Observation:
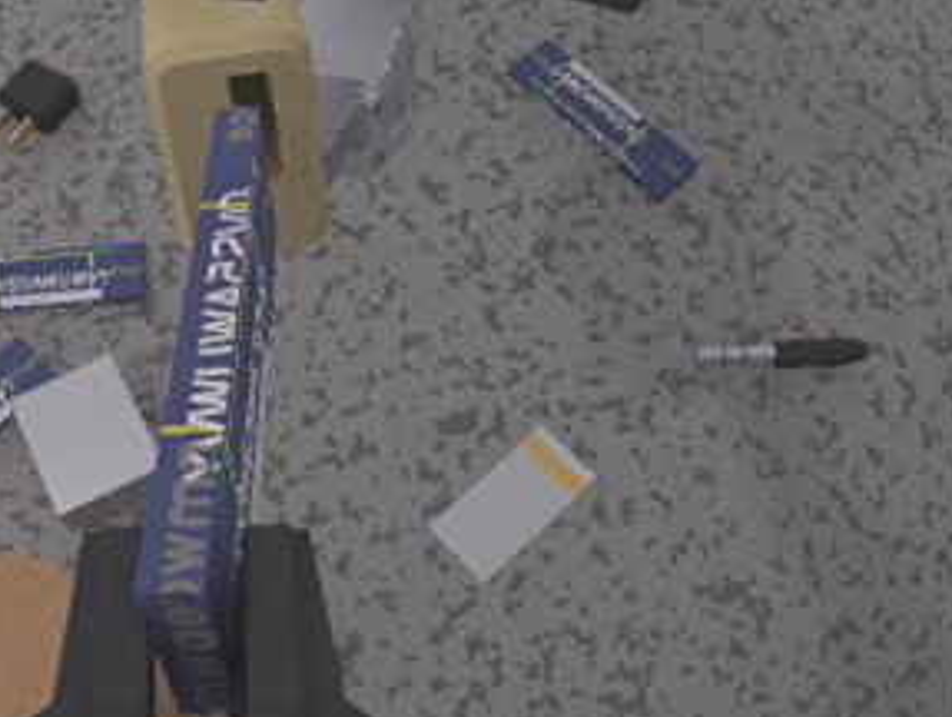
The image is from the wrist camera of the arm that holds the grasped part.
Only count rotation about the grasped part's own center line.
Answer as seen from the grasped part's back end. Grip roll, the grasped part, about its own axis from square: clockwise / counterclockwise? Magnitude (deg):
counterclockwise, 9°
